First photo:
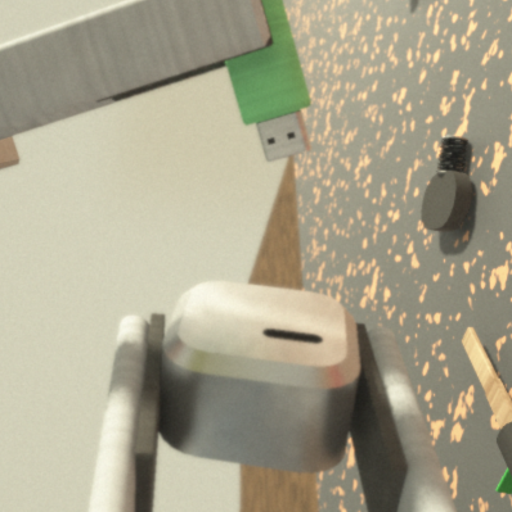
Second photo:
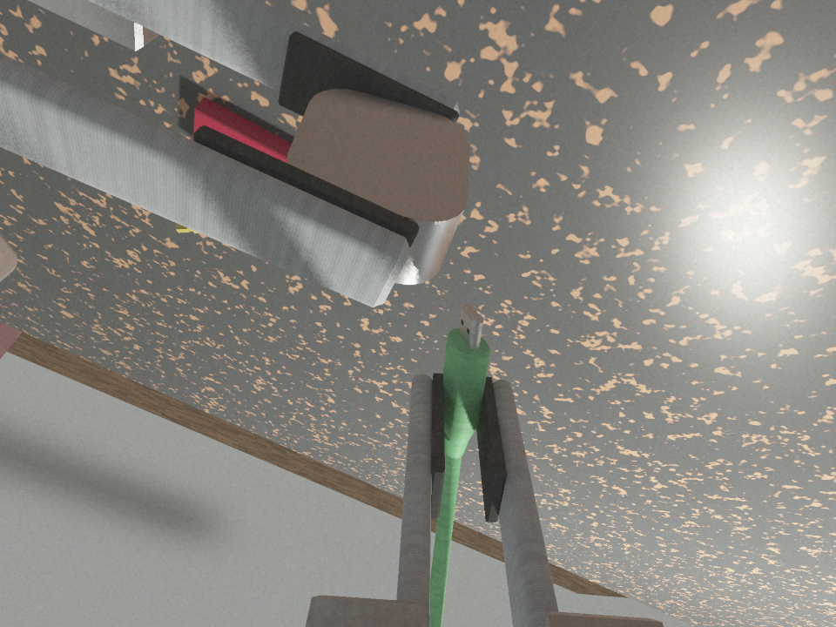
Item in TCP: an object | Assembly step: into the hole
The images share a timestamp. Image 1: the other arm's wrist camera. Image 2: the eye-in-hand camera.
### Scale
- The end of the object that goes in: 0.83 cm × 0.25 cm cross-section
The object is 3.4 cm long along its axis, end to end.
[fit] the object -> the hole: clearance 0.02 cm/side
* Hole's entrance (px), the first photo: [292, 335]
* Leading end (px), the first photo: [289, 156]
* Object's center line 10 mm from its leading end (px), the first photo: [272, 98]
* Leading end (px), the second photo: [472, 312]
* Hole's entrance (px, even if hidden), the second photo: [351, 203]
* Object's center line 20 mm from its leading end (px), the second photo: [462, 388]
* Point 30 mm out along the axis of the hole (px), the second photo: [333, 303]
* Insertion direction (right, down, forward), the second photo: [0.24, -0.58, -0.78]
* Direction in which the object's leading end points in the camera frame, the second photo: [0.07, -0.87, -0.49]
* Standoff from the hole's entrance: 17.9 mm
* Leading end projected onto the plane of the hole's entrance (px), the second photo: [503, 255]
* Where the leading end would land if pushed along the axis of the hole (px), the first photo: [277, 253]

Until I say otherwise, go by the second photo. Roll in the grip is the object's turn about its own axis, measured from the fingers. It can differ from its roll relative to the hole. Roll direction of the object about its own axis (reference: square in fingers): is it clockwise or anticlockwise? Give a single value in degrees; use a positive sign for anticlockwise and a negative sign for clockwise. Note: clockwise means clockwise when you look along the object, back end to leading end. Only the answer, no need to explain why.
-18

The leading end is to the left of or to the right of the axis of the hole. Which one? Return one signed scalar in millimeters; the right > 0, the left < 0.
29.4

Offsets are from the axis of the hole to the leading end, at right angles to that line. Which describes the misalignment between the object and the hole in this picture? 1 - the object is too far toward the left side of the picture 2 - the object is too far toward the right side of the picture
2

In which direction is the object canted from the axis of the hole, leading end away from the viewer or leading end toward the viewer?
Away

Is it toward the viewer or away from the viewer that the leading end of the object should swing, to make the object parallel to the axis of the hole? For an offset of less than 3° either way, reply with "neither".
Toward

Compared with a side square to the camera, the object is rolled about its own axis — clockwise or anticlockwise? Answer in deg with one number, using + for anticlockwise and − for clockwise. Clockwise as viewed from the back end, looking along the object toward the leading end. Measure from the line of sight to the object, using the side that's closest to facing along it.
-25

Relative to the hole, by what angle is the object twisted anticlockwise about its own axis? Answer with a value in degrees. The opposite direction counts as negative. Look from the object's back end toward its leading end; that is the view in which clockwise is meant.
-18

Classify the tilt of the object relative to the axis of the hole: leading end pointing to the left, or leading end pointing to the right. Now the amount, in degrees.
Left, 14°

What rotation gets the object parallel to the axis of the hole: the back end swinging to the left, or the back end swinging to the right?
Left

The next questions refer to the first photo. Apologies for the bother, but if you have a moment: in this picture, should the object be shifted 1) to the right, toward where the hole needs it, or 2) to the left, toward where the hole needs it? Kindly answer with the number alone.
1

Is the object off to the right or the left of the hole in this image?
The left

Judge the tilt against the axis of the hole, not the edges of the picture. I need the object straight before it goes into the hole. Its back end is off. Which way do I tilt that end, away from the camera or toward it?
Toward the camera.
